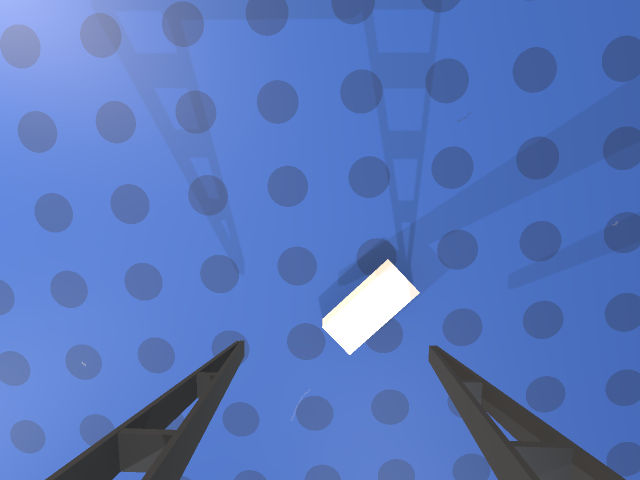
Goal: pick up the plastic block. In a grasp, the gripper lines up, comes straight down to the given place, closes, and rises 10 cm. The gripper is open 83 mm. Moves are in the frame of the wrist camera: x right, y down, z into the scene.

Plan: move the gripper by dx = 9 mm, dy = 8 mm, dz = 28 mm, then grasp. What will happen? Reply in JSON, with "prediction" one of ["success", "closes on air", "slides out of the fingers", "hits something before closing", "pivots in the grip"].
{"prediction": "slides out of the fingers"}
